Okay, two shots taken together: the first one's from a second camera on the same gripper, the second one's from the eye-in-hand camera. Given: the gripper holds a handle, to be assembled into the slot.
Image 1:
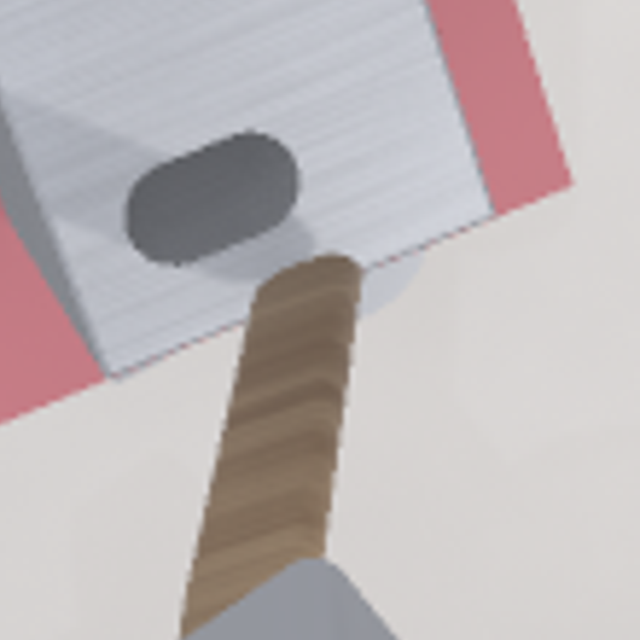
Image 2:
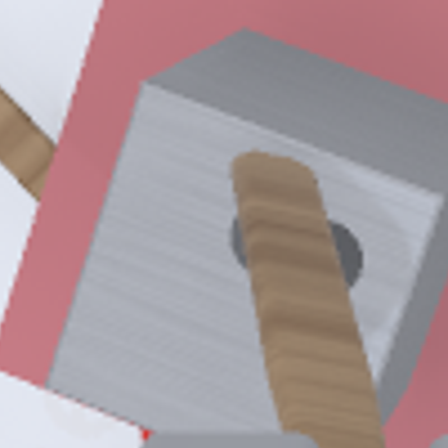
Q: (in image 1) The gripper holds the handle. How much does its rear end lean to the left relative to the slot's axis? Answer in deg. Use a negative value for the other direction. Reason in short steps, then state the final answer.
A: Leading end at (310, 270)
50 mm back along its center line: (264, 524)
If it were straight, that would be at (497, 474)
The difference has a component of 221.2 px to the left
At about 13.47 px/mm, that's 221.2 / 13.47 = 16.4 mm
Its rear end leans asin(16.4 / 50) = 19° that way, so its leading end points to the right
=> +19
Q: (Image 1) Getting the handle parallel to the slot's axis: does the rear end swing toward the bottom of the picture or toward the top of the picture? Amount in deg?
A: Up, 4°
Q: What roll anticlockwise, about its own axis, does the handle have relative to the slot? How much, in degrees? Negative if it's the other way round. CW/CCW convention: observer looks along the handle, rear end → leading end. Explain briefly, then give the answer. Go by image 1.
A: Across its leading end, its midline runs from (279, 281) to (342, 259)
Matched to the slot, that would run from (278, 279) to (343, 261)
So it's rolled about 4° anticlockwise
=> +4
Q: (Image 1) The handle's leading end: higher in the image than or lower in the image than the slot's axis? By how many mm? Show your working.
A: Leading end at (310, 270), slot at (212, 199)
Gap along the axis ≈ 1.6 mm
Pushed straight in, it lands at (306, 265)
Its miss has a component of 71.5 px toward the bottom of the picture
Scale that way ≈ 10.97 px/mm
Offset = 71.5 / 10.97 = 6.5 mm
=> Lower, 6.5 mm
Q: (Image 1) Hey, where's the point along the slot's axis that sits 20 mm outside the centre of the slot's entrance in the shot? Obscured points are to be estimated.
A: (271, 266)
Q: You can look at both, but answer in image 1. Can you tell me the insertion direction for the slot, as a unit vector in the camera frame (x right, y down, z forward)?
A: [-0.21, -0.28, 0.94]
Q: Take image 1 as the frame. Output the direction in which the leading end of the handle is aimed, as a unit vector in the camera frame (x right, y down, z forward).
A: [0.13, -0.35, 0.93]
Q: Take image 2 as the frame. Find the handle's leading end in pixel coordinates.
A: (270, 162)
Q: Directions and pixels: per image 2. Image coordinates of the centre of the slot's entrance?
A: (296, 249)
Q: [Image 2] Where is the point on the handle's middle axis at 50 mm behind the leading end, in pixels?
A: (311, 339)
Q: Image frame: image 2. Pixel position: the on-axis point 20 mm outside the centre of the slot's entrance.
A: (255, 290)
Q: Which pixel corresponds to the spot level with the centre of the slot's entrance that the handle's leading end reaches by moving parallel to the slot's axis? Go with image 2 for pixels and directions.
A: (273, 159)
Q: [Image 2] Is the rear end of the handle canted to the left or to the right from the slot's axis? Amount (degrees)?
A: Right, 18°
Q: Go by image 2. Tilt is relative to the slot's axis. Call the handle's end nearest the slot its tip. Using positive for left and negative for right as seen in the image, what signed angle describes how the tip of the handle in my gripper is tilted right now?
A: 18°
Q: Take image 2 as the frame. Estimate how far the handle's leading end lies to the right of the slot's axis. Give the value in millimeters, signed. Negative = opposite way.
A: -2.6
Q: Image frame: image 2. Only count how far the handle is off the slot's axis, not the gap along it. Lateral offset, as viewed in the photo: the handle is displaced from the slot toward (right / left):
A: Left
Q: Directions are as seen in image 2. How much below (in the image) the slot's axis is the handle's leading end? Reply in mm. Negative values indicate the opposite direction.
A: -10.4
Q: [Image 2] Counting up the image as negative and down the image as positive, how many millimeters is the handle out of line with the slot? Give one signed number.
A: -10.4 mm
